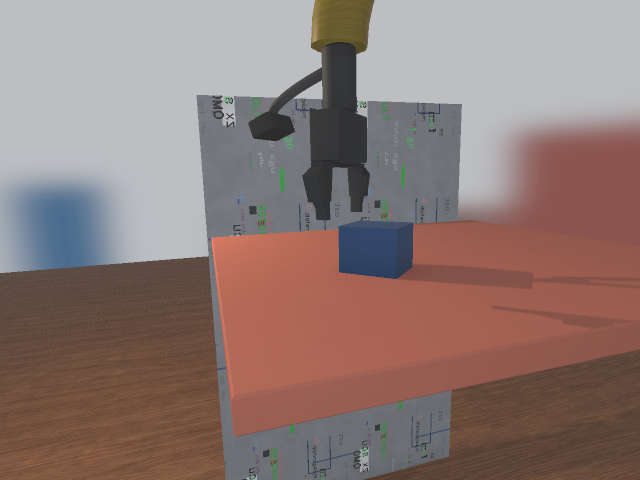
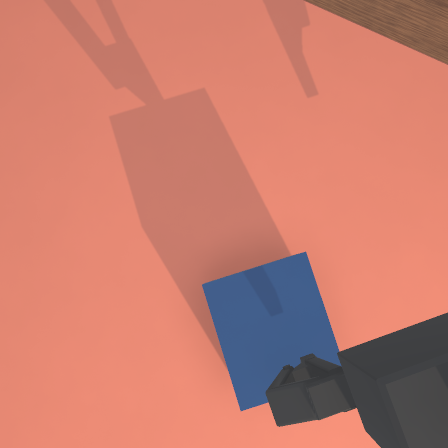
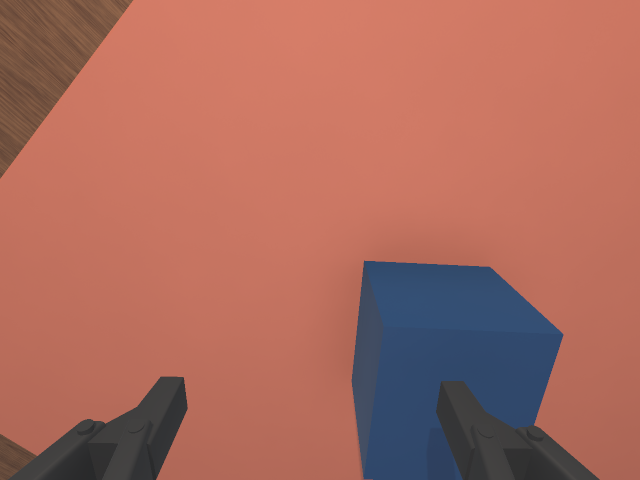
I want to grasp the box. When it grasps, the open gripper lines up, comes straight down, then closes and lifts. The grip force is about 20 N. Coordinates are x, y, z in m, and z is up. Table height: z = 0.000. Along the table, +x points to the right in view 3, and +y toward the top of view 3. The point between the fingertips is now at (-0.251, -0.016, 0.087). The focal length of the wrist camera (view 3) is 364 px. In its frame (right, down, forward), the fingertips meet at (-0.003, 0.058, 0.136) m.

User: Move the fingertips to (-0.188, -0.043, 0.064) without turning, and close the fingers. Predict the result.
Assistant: It's held firmly, and lifts cleanly.

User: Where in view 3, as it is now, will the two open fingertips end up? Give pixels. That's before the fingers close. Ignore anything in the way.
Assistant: (348, 403) and (553, 406)

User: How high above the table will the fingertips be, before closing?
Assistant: 0.064 m
